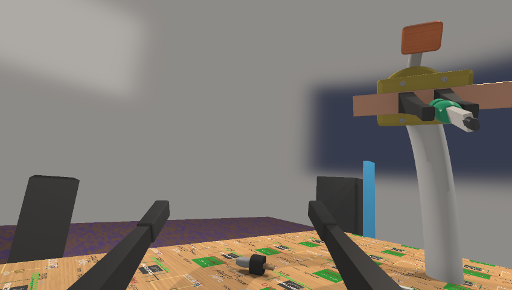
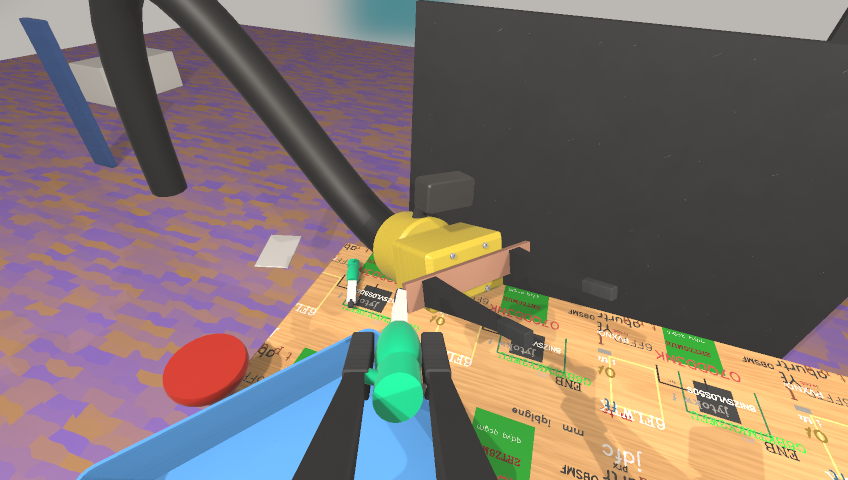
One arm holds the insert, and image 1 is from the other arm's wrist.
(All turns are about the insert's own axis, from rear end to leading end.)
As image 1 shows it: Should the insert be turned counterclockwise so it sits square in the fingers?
No

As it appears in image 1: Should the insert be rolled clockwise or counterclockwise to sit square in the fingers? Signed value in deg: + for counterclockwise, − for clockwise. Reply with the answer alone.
-15

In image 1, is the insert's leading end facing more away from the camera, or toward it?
Toward

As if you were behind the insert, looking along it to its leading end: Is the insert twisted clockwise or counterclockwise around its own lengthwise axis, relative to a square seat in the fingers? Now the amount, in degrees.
15° clockwise

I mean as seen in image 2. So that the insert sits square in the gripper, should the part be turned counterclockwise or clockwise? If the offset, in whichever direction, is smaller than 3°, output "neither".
Counterclockwise

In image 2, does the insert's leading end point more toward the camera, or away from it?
Away
